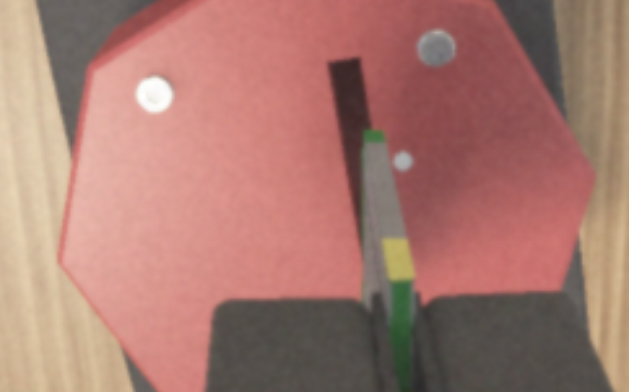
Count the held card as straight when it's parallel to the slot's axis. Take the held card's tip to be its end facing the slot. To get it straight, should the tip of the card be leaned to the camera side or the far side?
Lean it 3.3° to the far side.

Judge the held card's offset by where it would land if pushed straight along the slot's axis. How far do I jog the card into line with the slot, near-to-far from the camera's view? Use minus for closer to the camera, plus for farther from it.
-4.8 mm

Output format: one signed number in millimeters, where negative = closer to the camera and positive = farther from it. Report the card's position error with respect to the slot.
4.8

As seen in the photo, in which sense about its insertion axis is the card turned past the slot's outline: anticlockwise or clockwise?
clockwise

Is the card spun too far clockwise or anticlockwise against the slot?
clockwise

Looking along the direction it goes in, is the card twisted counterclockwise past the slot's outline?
No.
